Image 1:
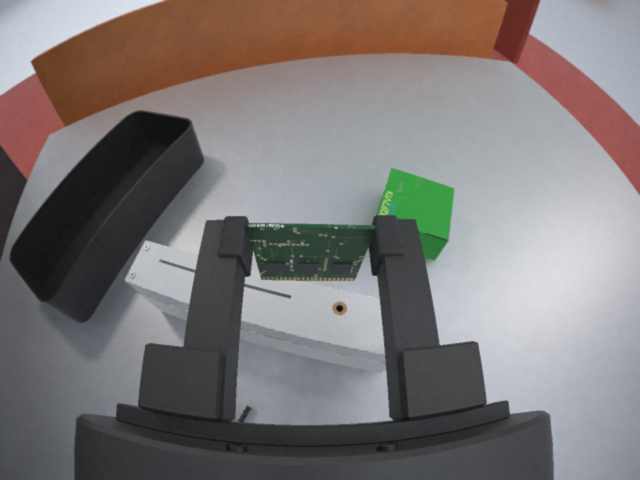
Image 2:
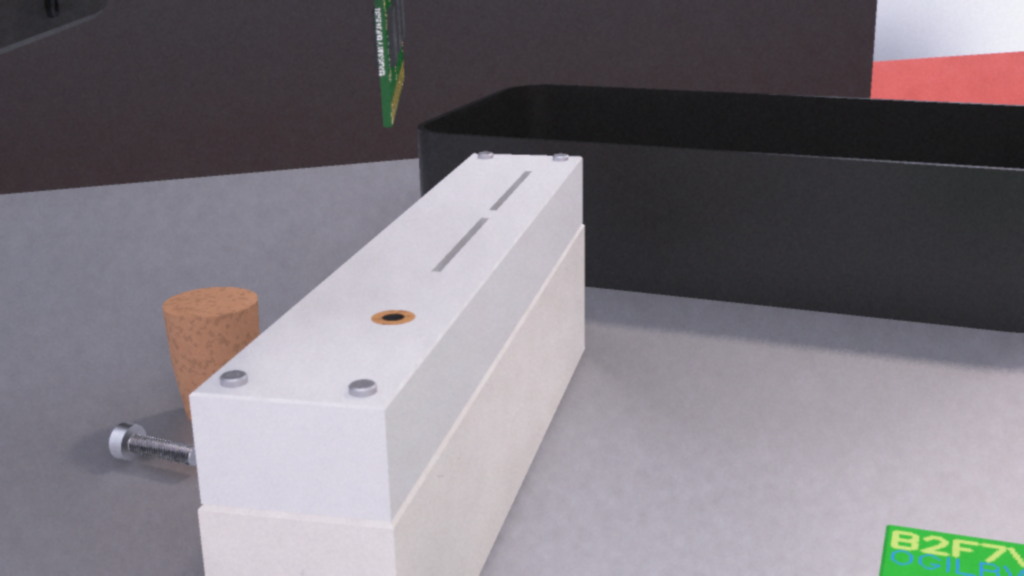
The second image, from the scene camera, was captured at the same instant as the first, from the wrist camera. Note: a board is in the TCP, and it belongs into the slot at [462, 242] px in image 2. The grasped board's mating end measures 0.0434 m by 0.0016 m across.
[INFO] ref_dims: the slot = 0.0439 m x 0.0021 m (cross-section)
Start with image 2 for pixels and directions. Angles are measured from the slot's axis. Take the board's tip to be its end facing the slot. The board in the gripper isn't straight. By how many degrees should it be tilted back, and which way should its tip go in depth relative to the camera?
3°, tip toward the camera
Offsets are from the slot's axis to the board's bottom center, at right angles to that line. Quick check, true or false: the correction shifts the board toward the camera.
False
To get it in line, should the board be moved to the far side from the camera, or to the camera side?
To the far side from the camera, 31.6 mm.
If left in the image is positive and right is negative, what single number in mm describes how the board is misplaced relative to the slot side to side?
+12.9 mm
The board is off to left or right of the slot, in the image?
Left
